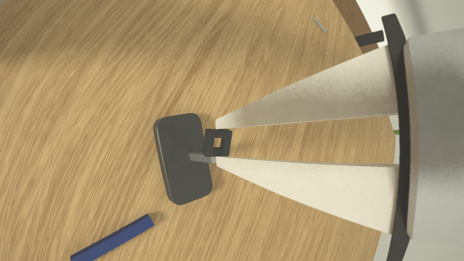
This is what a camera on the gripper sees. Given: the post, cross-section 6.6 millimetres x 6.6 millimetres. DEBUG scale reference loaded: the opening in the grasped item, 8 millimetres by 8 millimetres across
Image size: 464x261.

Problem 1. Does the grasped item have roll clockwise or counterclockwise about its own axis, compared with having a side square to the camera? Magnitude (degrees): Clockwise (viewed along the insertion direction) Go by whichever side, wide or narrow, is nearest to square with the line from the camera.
27.2° counterclockwise

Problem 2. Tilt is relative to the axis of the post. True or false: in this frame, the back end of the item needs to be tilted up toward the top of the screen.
True

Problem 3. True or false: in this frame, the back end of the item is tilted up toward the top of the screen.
False

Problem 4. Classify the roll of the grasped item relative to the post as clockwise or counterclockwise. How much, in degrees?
10.6° clockwise

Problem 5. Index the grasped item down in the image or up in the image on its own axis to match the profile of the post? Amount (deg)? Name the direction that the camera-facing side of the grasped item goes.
10.6° down

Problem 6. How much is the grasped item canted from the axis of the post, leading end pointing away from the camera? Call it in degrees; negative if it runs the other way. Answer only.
5.4

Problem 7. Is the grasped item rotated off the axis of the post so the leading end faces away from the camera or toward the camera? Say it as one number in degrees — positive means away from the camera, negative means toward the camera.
5.4

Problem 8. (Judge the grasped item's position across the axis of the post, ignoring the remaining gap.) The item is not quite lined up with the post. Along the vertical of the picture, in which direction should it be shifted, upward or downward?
Downward

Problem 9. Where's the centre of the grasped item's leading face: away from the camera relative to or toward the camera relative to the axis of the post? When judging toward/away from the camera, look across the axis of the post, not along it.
Toward
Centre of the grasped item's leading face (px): (215, 141)
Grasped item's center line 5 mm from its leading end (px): (219, 143)
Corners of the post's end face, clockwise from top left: (210, 154), (217, 152), (219, 161), (212, 163)
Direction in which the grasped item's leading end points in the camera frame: [-0.51, -0.22, 0.83]
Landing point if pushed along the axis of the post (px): (207, 141)
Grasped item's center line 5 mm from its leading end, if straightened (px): (219, 141)
